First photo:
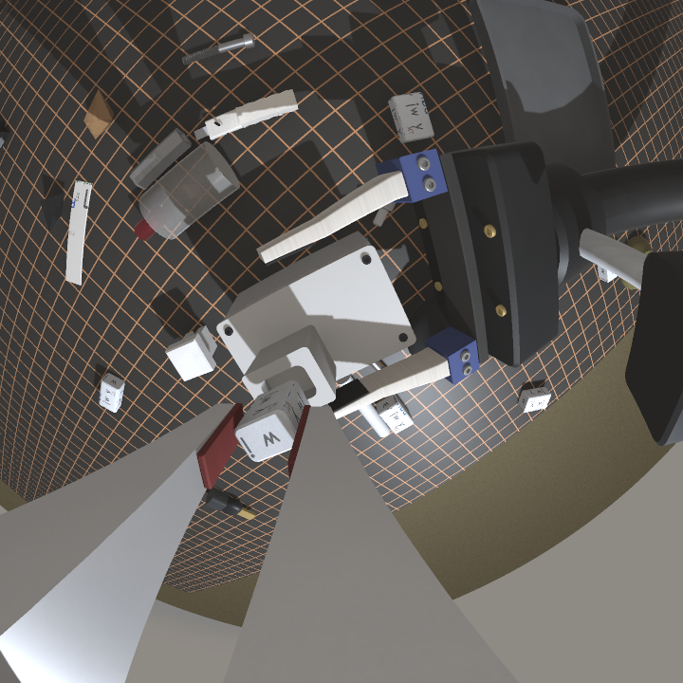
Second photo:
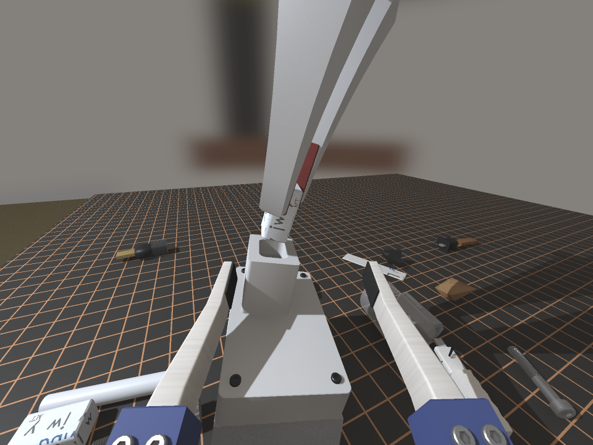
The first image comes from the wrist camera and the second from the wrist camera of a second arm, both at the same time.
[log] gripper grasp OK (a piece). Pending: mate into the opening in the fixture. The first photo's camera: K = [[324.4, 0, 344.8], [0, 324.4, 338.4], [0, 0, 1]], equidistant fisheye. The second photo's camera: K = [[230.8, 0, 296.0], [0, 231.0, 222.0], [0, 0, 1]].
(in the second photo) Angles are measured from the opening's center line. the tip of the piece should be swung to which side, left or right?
right
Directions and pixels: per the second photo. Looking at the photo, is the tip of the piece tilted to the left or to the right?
To the left.
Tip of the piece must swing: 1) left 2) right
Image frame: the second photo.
2
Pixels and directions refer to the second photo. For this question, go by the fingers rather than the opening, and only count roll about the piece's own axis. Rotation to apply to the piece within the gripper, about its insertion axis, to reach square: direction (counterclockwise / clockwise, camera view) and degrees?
clockwise, 26°
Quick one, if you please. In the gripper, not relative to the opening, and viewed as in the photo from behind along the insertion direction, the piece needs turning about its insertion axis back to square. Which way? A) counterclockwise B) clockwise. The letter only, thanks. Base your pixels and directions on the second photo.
B
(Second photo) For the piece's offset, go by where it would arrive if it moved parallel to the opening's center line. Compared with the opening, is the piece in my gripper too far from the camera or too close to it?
It's too far from the camera.
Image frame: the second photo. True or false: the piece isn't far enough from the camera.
False
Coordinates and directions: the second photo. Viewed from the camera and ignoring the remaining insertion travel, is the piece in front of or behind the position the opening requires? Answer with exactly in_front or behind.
behind
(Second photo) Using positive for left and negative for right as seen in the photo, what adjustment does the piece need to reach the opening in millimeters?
-1.3 mm
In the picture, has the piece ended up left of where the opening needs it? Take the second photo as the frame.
Yes
